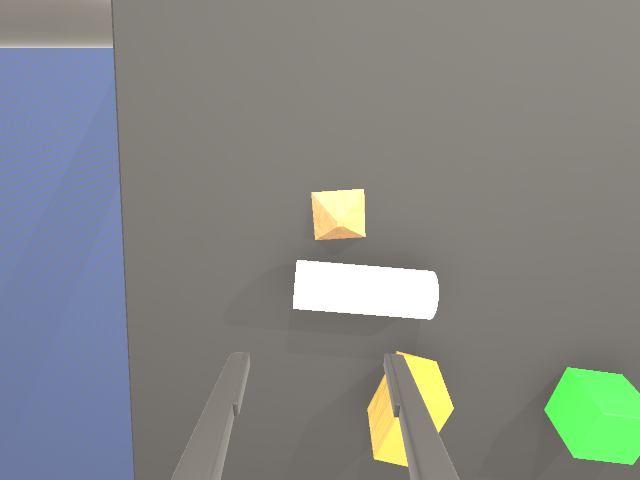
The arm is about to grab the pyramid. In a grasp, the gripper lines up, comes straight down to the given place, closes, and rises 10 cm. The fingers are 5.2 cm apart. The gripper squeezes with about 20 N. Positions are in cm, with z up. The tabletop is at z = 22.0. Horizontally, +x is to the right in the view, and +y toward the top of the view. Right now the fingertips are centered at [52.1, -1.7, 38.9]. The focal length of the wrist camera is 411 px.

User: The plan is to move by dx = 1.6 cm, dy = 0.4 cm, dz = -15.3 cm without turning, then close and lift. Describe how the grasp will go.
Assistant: The fingers miss it, and close on air.

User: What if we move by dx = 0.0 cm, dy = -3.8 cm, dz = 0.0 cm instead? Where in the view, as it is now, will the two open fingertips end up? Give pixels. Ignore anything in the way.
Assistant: [256, 428] and [378, 429]

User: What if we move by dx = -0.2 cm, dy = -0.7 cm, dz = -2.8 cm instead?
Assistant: [256, 327] and [370, 328]

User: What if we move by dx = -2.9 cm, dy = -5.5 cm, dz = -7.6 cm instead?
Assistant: [228, 344] and [313, 345]

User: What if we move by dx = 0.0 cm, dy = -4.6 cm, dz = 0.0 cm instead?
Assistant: [257, 441] and [376, 442]

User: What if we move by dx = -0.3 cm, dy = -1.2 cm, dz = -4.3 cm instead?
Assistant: [259, 316] and [364, 317]

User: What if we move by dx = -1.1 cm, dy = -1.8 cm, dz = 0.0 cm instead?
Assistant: [225, 393] and [352, 394]

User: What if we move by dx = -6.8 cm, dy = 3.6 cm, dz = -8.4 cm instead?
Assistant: [141, 197] and [238, 198]

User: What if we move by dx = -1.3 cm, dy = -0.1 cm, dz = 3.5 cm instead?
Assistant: [189, 437] and [356, 439]
